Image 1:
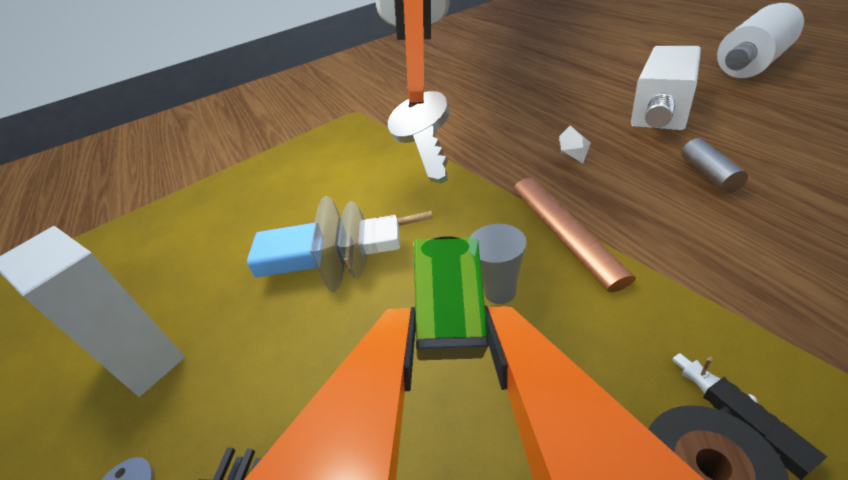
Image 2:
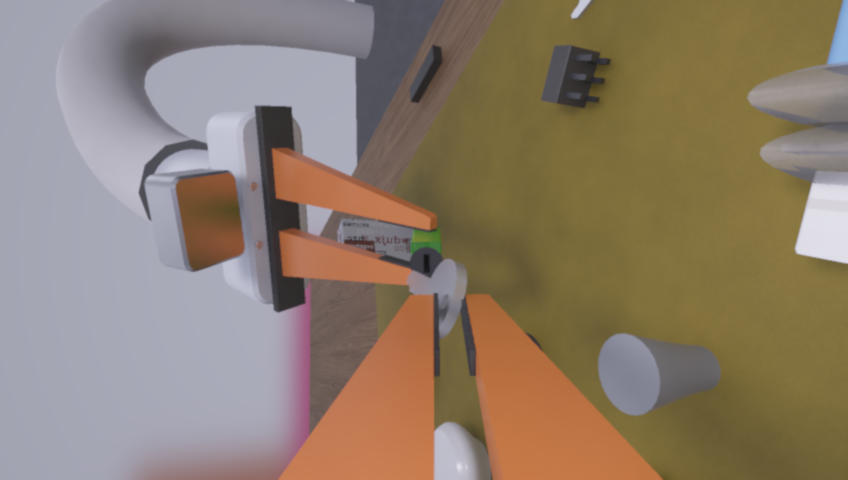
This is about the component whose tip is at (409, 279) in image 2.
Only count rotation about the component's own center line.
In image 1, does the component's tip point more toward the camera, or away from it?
Toward
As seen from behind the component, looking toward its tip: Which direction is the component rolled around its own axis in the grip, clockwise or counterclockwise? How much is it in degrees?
Clockwise, 21°
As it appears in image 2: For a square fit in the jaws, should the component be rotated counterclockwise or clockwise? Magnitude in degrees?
Counterclockwise, 21°
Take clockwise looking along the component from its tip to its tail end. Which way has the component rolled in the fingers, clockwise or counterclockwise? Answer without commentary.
Counterclockwise
